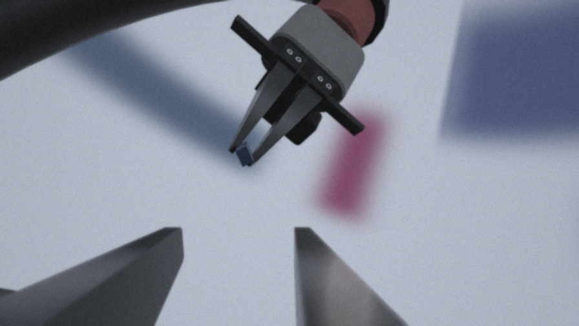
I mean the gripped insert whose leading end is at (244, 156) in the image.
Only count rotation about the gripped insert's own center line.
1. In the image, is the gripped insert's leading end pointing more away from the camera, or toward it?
Toward
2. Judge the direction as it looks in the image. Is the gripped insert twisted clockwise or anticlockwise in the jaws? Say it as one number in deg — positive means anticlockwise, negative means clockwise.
-26
